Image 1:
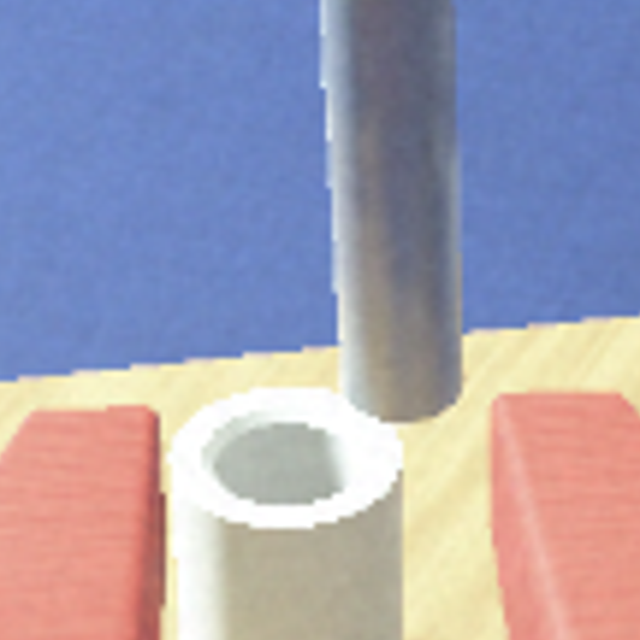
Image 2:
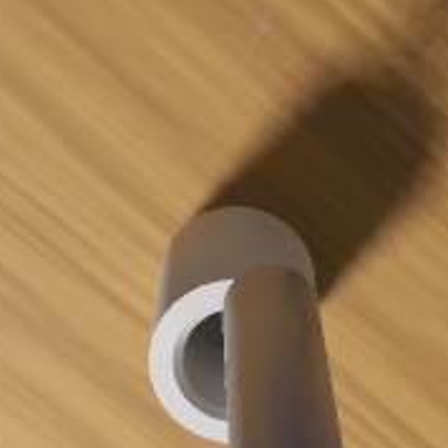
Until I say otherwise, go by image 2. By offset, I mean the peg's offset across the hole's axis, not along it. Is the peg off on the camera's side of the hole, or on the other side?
the camera's side
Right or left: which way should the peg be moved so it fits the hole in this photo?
left
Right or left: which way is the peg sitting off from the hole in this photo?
right
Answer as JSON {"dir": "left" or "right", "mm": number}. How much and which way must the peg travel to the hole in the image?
{"dir": "left", "mm": 4.4}
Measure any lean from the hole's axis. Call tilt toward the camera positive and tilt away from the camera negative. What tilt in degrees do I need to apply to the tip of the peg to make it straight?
-2°
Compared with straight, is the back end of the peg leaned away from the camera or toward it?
Away from the camera
